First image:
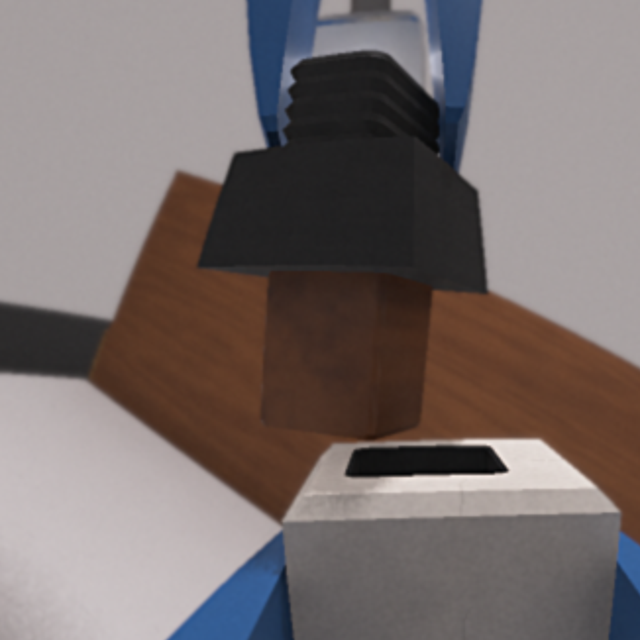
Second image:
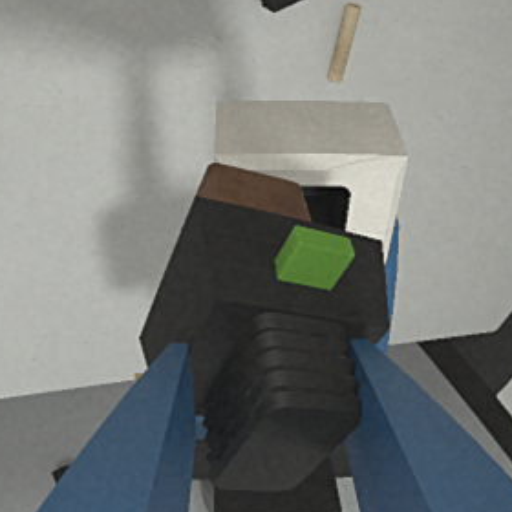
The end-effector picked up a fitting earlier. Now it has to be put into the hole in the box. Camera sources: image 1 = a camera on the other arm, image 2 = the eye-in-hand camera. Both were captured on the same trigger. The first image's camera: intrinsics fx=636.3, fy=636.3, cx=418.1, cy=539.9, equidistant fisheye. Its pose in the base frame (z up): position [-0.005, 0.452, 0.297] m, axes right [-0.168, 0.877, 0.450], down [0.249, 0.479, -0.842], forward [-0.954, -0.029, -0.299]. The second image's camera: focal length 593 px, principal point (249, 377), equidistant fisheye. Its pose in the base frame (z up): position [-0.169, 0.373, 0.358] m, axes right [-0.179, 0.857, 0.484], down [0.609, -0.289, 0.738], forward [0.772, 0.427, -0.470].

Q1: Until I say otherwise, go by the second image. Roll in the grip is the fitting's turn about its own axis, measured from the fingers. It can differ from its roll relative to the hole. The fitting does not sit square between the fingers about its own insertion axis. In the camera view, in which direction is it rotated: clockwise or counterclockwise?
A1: Clockwise
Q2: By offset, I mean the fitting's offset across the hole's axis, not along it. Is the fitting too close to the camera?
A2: Yes.
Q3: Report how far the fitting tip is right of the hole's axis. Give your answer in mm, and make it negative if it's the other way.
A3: -11.8
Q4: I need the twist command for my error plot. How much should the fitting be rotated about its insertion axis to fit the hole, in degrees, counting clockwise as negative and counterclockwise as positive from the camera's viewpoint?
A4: 22.6°
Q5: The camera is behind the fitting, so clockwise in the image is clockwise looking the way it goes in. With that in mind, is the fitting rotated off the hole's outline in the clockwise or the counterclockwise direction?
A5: It's rotated off in the clockwise direction.
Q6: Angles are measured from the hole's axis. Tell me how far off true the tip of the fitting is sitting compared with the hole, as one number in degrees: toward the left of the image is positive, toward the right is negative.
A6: 6.4°
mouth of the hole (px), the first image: (424, 459)
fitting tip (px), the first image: (342, 425)
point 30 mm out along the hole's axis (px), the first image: (420, 248)
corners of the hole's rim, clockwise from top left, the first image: (357, 448), (486, 444), (507, 473), (346, 477)
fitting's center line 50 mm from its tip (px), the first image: (370, 113)
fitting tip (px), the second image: (238, 207)
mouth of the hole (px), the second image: (296, 224)
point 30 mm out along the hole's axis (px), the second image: (308, 333)
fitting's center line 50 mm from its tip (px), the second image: (278, 424)
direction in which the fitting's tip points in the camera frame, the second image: [-0.13, -0.82, 0.55]
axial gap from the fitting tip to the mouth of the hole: 3.9 mm
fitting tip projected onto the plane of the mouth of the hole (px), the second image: (238, 194)
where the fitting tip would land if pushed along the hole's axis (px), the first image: (344, 450)
